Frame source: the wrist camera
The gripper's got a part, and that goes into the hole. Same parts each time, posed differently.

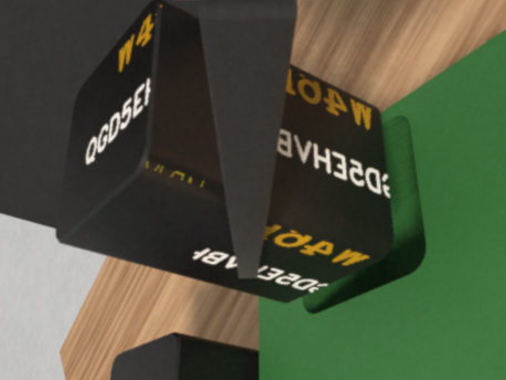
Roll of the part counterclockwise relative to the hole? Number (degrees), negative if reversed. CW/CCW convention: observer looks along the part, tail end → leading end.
0
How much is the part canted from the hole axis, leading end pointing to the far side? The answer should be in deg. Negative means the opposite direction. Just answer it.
0
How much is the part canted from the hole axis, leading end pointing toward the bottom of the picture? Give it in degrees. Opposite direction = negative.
0
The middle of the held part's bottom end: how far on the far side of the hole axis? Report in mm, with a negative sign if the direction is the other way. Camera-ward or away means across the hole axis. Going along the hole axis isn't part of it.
0.0
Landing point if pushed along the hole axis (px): [353, 216]
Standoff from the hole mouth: 11.0 mm

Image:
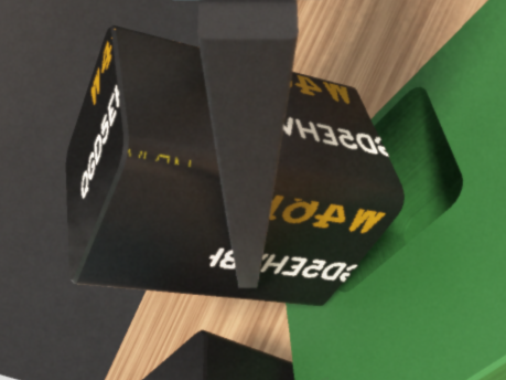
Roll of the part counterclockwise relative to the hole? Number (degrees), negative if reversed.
0
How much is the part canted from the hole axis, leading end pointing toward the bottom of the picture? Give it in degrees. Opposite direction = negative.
-15
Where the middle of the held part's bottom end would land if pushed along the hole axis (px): [367, 212]
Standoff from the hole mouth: 13.0 mm

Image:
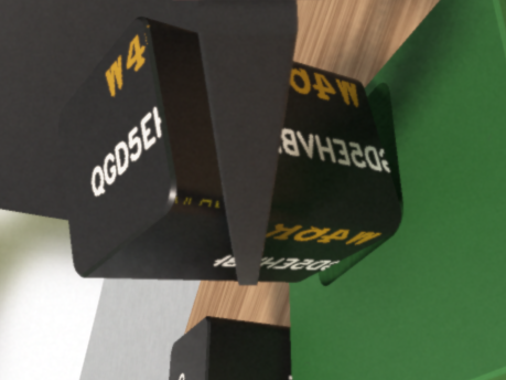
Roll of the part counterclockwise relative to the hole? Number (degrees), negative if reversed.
0
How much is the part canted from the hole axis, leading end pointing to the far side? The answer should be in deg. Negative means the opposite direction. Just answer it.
20
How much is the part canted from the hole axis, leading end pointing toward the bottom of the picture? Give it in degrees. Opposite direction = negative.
-2
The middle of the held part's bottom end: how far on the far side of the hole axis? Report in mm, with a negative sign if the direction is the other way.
-3.4
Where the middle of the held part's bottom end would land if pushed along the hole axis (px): [356, 190]
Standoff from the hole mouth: 11.7 mm

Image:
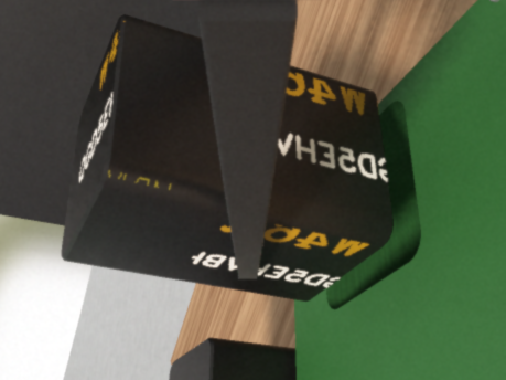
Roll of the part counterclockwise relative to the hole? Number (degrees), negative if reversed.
2
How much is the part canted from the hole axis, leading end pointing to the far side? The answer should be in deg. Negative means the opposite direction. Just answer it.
2
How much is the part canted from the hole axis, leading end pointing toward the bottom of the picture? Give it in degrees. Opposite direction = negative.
1
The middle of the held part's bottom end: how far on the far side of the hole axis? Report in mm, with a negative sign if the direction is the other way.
-4.4
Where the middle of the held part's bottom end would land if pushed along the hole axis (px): [371, 206]
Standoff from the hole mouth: 11.7 mm
